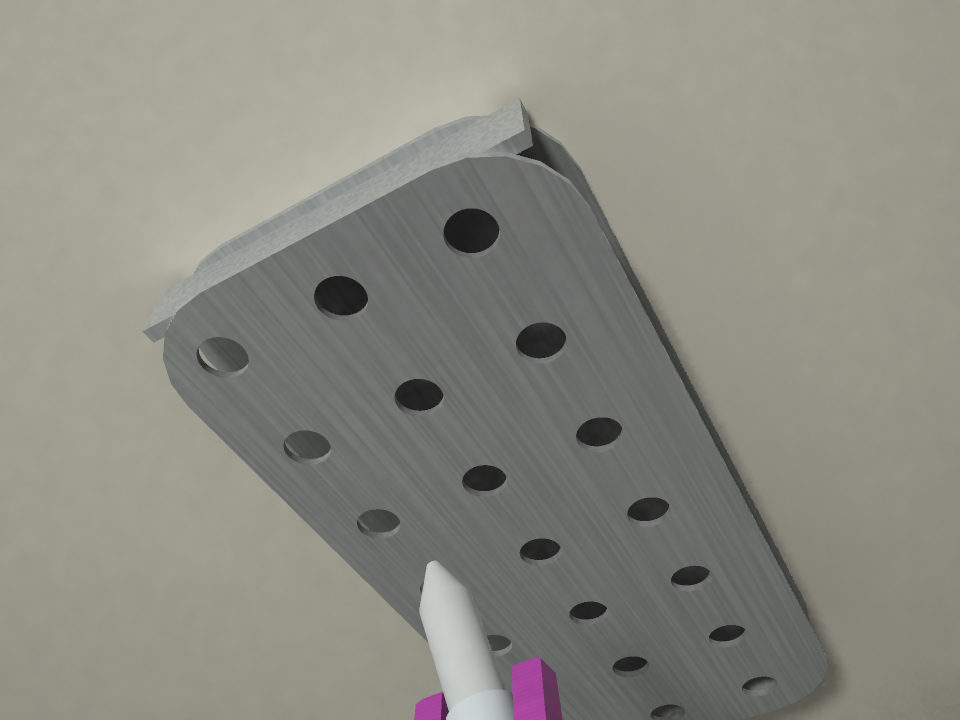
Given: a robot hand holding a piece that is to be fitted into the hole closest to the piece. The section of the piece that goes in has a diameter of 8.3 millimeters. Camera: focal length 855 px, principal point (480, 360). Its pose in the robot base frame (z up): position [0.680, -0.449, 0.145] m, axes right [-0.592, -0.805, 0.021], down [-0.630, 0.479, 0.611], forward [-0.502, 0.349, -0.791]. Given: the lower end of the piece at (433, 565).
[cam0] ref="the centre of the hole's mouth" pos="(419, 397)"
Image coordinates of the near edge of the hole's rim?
(419, 378)

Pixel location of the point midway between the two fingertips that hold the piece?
(484, 683)

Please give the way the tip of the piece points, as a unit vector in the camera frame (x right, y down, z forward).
[-0.30, -0.62, 0.73]

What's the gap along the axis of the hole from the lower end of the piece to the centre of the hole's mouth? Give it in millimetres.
41 mm

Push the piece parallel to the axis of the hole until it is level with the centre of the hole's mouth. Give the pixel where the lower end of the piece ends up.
(437, 397)

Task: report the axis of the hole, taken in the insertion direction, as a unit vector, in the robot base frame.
[0.00, 0.00, -1.00]

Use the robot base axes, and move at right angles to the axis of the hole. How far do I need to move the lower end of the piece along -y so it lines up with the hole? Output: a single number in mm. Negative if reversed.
-3

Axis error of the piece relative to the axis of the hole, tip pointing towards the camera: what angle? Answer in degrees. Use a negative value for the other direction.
1

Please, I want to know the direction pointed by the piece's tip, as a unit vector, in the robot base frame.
[0.20, 0.20, -0.96]

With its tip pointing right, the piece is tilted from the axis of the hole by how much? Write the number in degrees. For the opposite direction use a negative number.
-16

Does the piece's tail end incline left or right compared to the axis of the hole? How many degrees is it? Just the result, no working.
Right, 16°

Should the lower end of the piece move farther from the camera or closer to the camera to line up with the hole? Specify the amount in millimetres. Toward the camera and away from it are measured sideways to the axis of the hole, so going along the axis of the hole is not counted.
0 mm

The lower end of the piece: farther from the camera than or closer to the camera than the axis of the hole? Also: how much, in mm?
0 mm

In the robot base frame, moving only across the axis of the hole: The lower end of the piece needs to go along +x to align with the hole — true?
Yes
